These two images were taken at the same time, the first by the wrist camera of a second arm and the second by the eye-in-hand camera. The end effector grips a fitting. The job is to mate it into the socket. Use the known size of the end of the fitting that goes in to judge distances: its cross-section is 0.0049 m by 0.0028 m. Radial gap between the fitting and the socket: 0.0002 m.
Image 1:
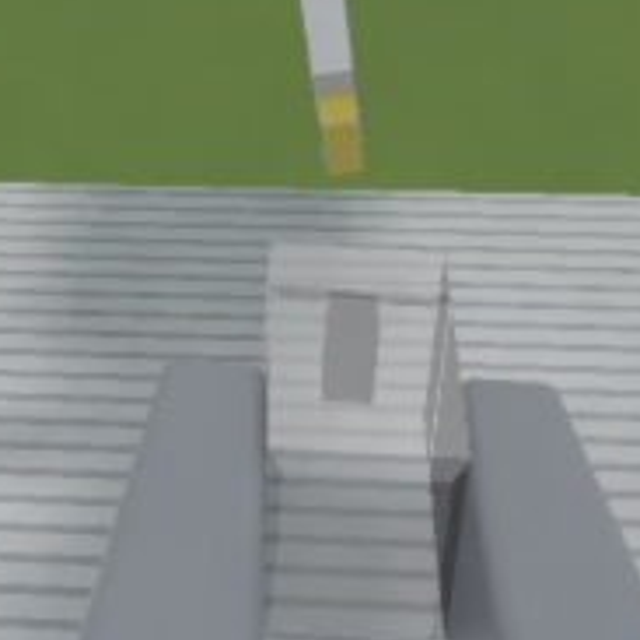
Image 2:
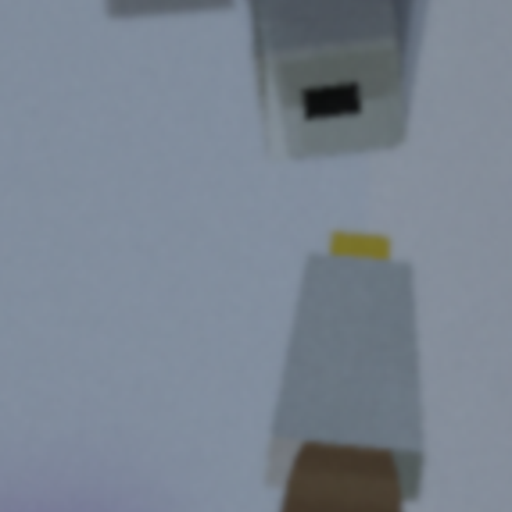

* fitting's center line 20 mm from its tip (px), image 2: [351, 367]
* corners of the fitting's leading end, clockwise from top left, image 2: [331, 230], [391, 235], [387, 266], [328, 260]
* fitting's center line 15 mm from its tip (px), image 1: [330, 55]
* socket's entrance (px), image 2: [331, 101]
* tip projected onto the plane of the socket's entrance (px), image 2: [346, 101]
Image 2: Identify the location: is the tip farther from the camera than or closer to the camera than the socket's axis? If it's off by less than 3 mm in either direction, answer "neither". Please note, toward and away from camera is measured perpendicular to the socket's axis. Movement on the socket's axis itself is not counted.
neither
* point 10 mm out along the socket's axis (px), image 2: [335, 149]
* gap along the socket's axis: 28.1 mm
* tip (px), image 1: [342, 149]
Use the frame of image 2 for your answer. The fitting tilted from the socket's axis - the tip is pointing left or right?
right
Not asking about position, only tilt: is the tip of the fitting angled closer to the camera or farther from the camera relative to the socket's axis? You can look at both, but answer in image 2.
farther
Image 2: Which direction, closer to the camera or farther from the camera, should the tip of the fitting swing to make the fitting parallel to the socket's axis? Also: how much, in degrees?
3° closer
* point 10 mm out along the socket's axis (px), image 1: [346, 251]
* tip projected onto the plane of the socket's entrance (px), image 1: [351, 344]
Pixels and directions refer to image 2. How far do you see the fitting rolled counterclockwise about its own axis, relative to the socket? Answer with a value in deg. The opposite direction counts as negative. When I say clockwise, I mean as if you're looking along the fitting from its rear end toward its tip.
-12
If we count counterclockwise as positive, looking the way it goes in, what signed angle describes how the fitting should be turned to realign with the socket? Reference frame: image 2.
12°
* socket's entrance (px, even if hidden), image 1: [349, 327]
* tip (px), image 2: [359, 248]
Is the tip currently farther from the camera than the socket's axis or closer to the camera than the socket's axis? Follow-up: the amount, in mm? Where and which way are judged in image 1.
1.4 mm farther
